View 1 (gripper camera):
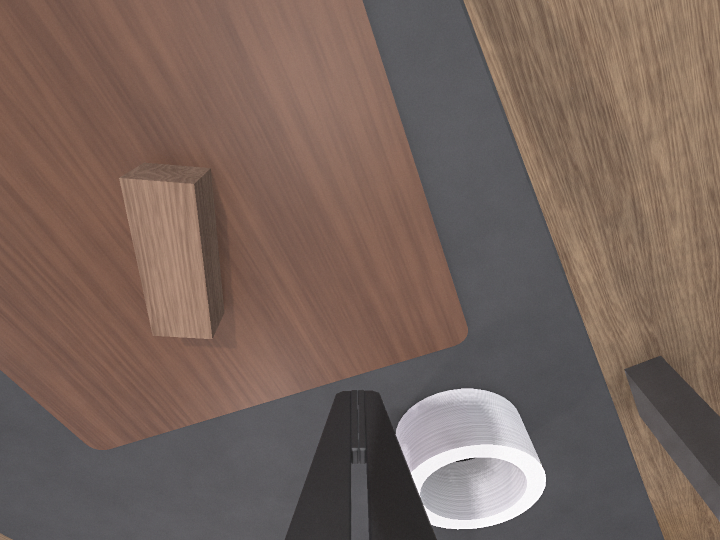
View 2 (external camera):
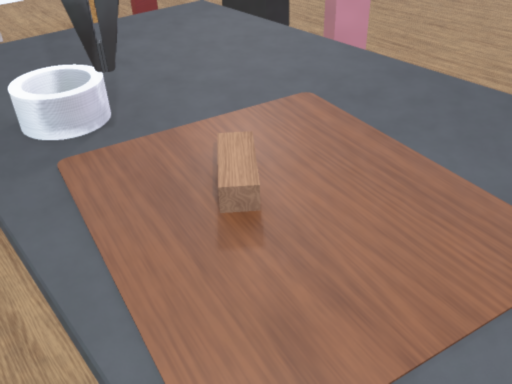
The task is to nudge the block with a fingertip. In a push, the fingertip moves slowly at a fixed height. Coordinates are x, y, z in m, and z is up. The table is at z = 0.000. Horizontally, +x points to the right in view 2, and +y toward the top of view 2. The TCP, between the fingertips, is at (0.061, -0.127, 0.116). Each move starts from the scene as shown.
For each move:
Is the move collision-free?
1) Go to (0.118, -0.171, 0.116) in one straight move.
Yes
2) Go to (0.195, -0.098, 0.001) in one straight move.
No
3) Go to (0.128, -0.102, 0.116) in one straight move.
Yes
